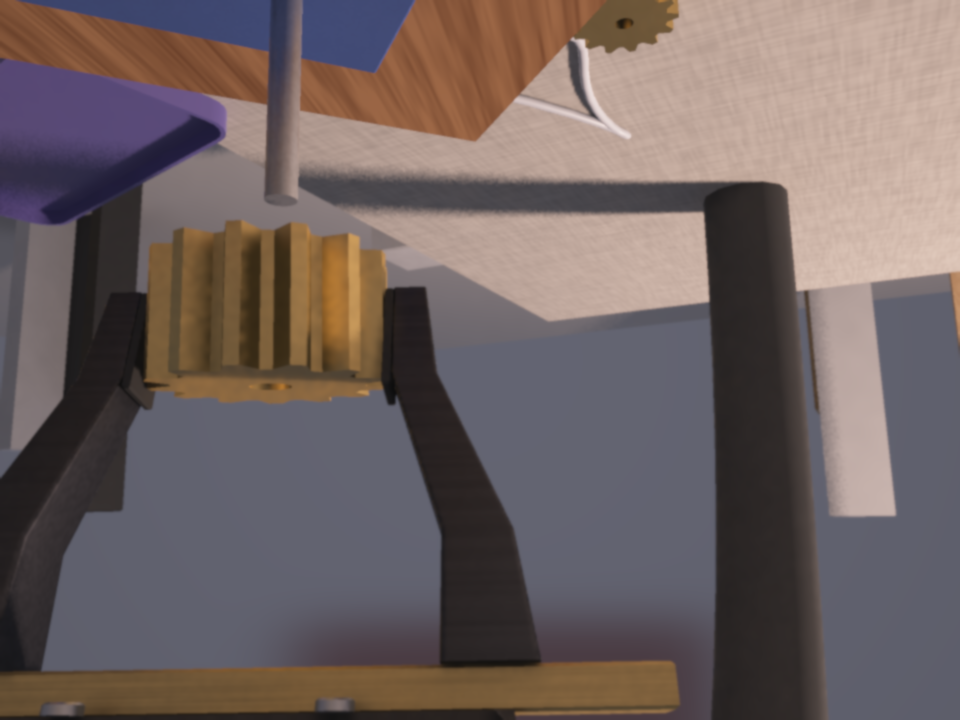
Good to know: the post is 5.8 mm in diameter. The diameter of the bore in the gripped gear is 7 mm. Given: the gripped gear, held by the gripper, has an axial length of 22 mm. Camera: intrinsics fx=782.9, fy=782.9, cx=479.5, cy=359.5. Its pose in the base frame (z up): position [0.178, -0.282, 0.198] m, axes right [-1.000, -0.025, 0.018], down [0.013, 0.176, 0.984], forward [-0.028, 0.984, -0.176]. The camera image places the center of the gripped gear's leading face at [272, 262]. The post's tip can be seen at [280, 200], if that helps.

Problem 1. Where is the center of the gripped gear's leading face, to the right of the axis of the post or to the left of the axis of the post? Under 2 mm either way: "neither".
neither

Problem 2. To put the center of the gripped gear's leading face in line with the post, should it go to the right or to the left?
Right

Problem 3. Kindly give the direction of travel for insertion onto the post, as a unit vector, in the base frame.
[0.00, 0.00, -1.00]

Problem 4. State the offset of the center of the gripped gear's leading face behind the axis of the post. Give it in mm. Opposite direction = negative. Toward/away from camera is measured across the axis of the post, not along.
-0.2

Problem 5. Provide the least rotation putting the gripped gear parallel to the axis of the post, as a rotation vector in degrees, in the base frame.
[-1, 1, 0]

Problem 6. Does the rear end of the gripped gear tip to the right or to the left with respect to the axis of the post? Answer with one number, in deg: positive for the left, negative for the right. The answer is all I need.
-1

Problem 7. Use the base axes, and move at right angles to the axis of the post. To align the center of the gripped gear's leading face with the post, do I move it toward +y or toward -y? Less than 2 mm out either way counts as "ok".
ok

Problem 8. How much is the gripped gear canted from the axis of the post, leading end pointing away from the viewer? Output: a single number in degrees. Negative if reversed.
+1

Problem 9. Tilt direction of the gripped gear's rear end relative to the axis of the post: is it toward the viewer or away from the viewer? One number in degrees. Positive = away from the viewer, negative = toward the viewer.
-1

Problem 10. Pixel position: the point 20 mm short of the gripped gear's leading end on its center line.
[271, 374]

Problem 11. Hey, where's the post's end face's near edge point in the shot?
[281, 194]

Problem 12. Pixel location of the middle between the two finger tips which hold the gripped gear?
[274, 303]

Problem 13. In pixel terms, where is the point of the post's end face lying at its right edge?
[297, 201]

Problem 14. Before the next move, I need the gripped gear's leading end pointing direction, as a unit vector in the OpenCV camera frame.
[-0.04, -0.98, 0.19]

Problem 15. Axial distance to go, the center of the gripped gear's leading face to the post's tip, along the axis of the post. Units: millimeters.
11.6 mm

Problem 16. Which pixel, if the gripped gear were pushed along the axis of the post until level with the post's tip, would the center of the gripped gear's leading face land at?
[274, 199]
